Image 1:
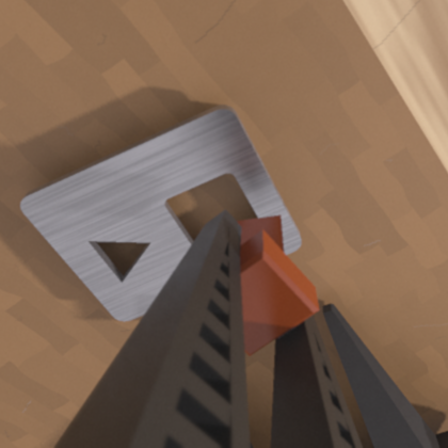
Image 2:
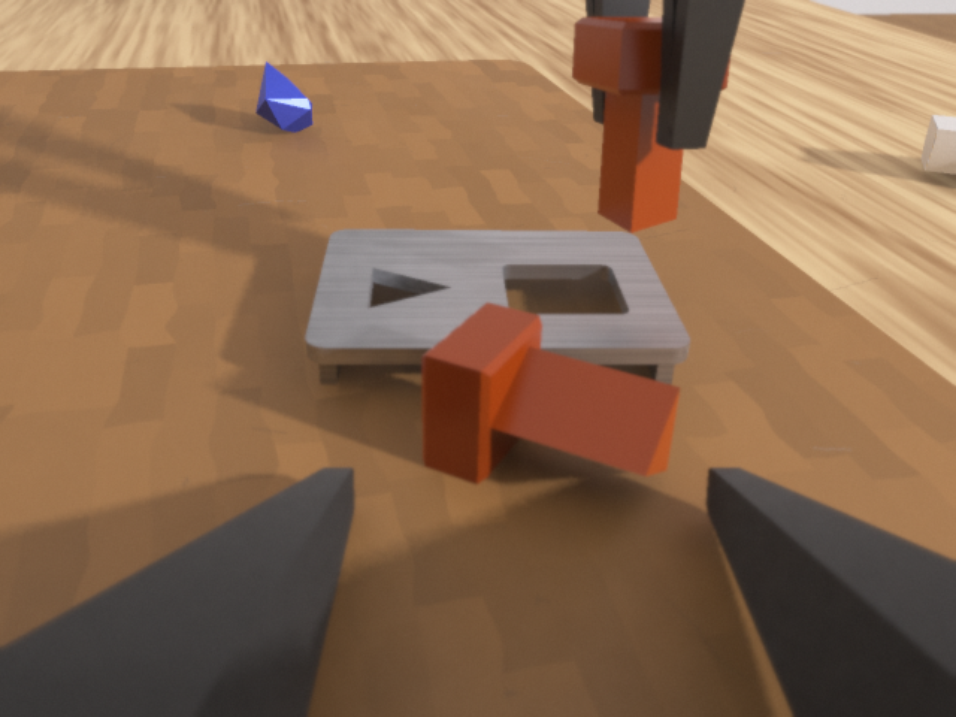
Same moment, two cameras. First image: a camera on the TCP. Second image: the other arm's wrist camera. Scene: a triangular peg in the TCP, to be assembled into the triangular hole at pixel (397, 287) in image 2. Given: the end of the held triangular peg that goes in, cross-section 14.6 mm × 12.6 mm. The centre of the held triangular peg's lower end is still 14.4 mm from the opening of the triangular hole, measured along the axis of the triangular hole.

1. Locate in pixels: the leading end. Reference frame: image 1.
[256, 232]
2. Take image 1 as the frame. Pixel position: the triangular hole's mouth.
[120, 256]
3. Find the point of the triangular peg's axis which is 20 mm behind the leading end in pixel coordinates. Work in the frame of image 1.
[256, 271]
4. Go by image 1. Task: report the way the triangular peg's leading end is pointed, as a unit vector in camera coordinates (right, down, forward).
[-0.07, -0.41, 0.91]
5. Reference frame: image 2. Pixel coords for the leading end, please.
[634, 221]
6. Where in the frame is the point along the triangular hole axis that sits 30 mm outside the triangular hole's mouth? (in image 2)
[394, 129]
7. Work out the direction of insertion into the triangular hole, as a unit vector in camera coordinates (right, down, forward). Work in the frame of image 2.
[-0.03, 0.87, 0.50]
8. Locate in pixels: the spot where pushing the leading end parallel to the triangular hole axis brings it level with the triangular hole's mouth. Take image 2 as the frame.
[626, 292]
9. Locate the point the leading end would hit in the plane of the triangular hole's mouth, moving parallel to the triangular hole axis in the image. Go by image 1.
[253, 204]
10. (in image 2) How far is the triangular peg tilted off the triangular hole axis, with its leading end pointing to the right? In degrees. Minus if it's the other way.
1
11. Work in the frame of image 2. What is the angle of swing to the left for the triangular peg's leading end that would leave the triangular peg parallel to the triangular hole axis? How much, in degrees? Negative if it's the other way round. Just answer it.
1
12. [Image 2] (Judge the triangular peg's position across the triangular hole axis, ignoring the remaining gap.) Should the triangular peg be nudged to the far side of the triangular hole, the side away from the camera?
No
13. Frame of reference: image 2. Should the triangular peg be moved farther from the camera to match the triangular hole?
No
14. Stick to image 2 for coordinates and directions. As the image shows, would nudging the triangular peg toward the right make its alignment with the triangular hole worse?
Yes
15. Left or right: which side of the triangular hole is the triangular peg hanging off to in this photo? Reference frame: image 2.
right
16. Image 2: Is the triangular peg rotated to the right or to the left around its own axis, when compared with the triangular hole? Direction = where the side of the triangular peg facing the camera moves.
Right
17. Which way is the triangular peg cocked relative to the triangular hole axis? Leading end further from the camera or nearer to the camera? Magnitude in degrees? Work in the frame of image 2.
7° nearer
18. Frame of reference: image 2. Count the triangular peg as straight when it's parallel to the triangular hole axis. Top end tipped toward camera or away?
away
